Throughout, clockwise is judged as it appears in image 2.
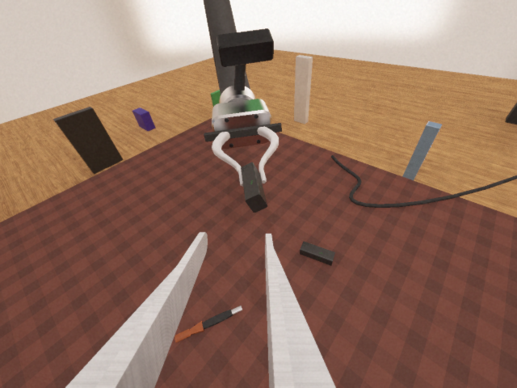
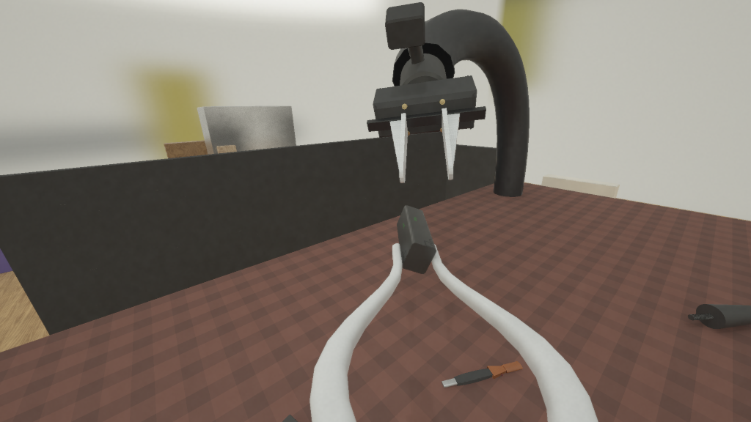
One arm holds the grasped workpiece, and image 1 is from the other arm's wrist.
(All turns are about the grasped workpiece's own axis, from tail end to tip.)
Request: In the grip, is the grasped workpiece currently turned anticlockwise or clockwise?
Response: Clockwise
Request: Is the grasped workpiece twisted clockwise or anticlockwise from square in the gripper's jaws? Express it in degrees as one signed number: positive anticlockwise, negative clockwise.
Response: -21
